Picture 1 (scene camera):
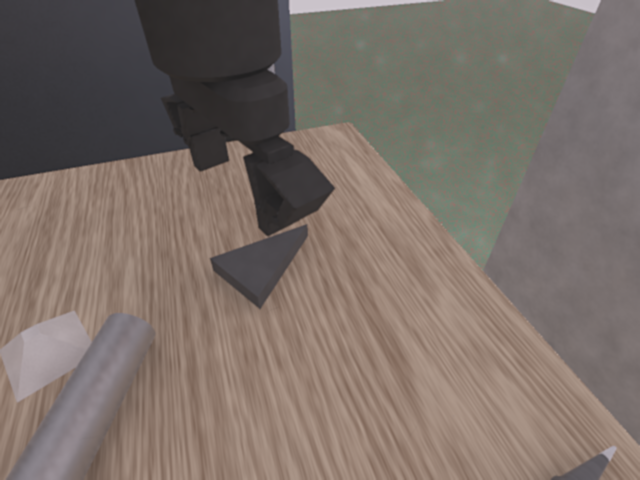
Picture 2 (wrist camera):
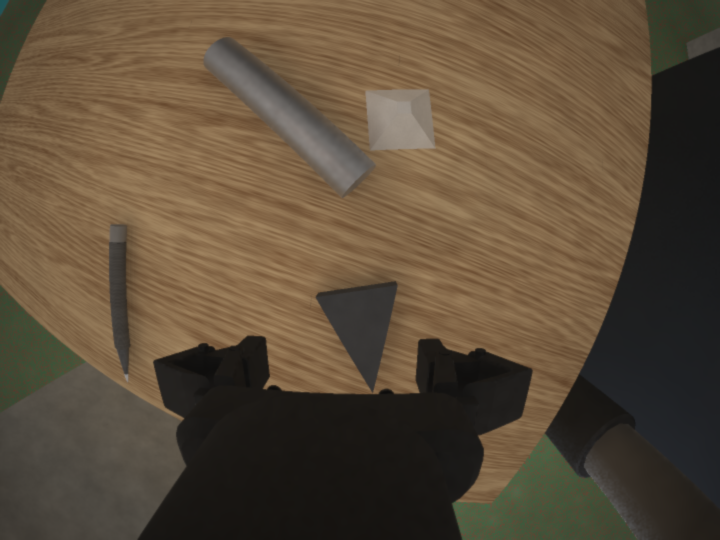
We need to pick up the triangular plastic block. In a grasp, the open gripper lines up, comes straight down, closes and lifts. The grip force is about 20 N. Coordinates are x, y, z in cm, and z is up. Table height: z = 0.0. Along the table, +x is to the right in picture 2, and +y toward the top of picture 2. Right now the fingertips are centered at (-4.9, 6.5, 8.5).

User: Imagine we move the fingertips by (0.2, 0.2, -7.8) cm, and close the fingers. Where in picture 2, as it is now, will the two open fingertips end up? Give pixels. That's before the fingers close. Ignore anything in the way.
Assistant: (303, 308) and (402, 309)

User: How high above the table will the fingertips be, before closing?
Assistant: 0.7 cm

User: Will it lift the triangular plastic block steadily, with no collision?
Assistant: Yes

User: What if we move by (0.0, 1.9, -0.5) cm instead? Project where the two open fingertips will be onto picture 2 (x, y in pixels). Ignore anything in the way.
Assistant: (267, 316) and (417, 318)

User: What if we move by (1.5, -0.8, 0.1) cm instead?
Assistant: (300, 375) and (446, 375)

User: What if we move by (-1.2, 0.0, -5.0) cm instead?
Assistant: (273, 323) and (384, 325)

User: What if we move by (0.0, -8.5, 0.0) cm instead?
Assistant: (287, 482) and (404, 486)

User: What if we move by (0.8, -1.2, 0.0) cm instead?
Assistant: (287, 380) and (432, 382)

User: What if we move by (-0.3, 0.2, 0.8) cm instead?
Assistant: (256, 360) and (412, 364)

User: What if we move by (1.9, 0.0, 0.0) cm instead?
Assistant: (307, 359) and (456, 359)

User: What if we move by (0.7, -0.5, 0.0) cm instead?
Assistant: (283, 368) and (430, 369)
